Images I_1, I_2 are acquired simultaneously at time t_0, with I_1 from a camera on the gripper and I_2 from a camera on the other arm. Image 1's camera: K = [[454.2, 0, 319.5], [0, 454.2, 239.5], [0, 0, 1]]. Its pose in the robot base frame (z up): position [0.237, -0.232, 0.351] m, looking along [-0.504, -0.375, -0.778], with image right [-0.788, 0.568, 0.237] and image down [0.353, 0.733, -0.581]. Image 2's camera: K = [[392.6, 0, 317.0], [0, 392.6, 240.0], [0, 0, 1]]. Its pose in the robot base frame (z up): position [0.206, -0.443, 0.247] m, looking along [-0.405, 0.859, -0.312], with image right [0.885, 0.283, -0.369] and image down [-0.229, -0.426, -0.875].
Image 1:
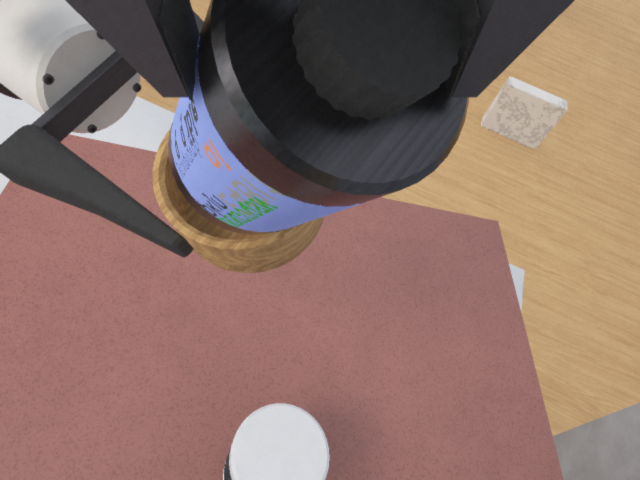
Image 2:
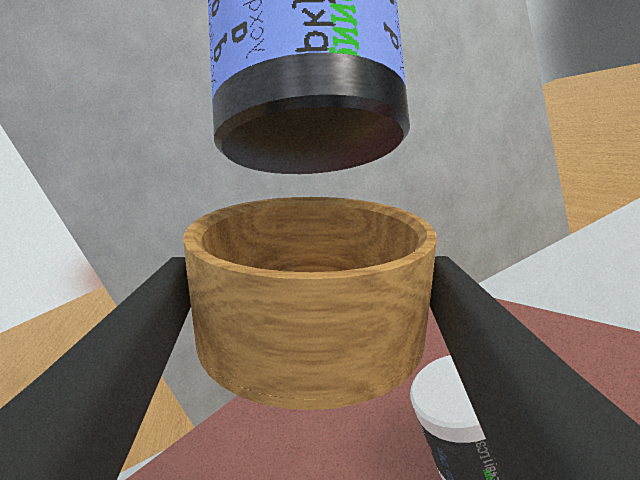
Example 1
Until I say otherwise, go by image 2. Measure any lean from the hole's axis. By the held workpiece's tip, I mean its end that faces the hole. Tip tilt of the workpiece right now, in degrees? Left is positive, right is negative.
-4°
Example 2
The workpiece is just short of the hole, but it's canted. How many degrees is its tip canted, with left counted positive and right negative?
-4°
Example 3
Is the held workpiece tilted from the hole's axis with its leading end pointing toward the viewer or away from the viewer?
toward
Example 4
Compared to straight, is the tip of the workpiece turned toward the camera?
Yes
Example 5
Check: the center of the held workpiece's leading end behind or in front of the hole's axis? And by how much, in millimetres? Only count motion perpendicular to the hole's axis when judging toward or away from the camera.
10.8 mm behind
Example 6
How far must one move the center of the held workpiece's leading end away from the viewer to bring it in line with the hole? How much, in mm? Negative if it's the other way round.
-10.8
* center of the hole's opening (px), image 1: (239, 166)
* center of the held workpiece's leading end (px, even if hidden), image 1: (251, 156)
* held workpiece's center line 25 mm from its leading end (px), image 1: (272, 135)
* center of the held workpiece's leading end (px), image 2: (313, 147)
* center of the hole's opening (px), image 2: (310, 225)
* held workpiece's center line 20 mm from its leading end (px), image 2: (308, 85)
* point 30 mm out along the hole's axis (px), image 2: (310, 118)
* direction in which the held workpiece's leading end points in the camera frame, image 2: [0.07, 0.99, -0.12]
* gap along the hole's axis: 21.0 mm
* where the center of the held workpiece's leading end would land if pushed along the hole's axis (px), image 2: (312, 214)
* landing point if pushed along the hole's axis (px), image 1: (258, 182)
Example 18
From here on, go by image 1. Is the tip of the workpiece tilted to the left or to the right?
The tip is tilted to the left.
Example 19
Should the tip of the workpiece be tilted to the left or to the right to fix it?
The tip should be tilted to the right.
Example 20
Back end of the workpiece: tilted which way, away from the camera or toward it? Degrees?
Toward the camera, 21°
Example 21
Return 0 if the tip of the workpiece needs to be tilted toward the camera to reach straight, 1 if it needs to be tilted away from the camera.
0
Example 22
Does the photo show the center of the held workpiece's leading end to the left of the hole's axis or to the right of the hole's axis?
right
